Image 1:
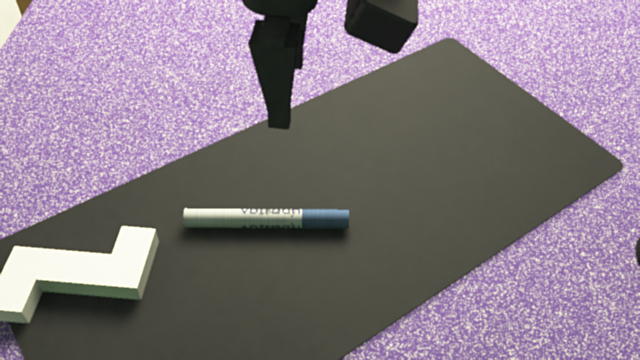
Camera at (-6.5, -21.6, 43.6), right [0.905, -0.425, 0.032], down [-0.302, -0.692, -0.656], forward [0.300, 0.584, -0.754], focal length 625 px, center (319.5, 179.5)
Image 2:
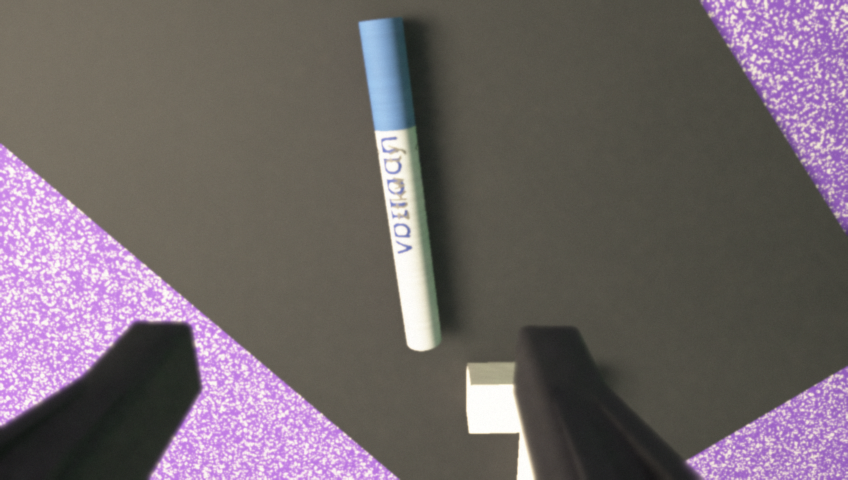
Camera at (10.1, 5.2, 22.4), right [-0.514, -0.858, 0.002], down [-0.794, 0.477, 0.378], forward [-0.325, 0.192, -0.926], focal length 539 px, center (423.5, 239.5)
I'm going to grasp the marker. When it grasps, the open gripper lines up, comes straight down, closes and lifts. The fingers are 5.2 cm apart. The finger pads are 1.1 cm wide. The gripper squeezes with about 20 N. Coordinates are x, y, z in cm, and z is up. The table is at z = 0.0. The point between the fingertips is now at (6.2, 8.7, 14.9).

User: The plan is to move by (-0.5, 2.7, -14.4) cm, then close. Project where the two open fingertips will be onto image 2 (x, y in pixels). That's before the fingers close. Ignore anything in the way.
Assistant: (287, 195) and (409, 197)

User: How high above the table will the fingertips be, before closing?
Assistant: 0.5 cm

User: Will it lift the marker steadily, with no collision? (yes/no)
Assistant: no
